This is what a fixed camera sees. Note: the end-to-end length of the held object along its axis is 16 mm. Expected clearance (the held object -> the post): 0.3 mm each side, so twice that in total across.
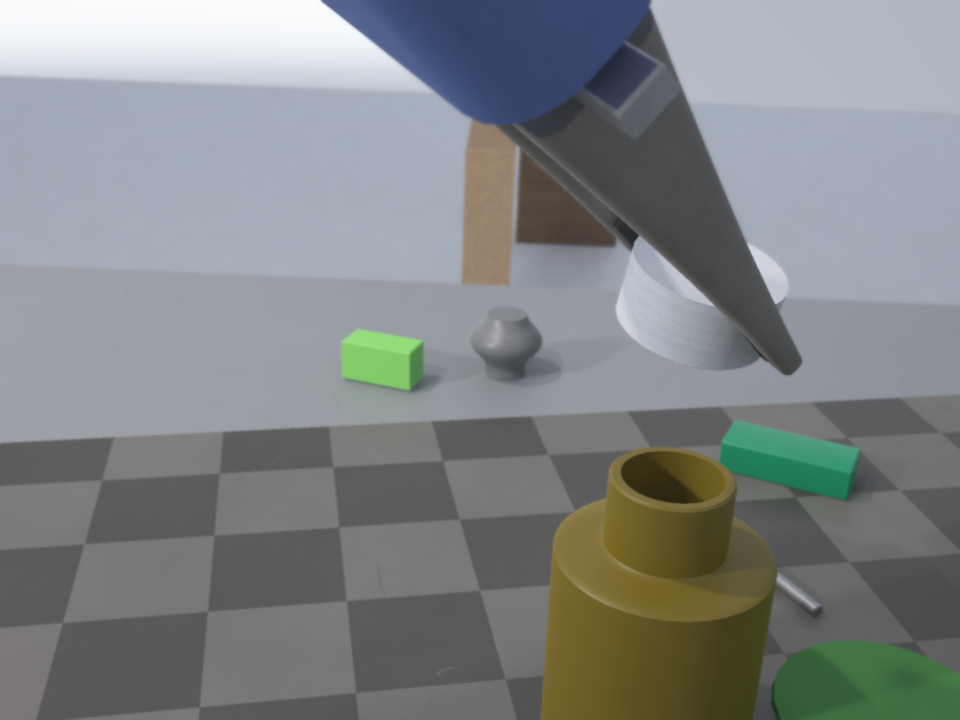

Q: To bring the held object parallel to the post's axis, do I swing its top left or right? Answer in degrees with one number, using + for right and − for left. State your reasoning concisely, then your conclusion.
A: Lower end at (690, 325)
10 mm back along its center line: (703, 287)
If it were straight, that would be at (695, 283)
The difference has a component of 8.2 px right
At about 4.61 px/mm, that's 8.2 / 4.61 = 1.8 mm
Its top leans asin(1.8 / 10) = 10° that way, so its lower end points left
Answer: -10

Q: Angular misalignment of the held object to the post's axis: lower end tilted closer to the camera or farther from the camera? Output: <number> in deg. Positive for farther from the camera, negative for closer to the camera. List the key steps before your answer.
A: If it were straight, the held object would be seen about 69° from end-on
It's seen about 60° from end-on
Its top leans 69 - 60 = 9° closer to the camera, so its lower end points farther from the camera
Answer: 9

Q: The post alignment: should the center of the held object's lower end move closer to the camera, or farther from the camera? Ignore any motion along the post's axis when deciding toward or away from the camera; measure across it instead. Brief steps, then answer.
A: Lower end at (690, 325), post at (672, 476)
Gap along the axis ≈ 39.8 mm
Pushed straight on, it lands at (672, 478)
Its miss has a component of 2.4 px closer to the camera
Scale that way ≈ 2.04 px/mm
Offset = 2.4 / 2.04 = 1.2 mm
Answer: farther

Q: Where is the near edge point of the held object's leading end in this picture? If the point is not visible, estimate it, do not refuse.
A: (683, 365)

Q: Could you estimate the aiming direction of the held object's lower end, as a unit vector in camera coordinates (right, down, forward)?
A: [-0.17, 0.80, 0.57]

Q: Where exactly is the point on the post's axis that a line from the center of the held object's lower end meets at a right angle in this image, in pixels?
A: (691, 323)
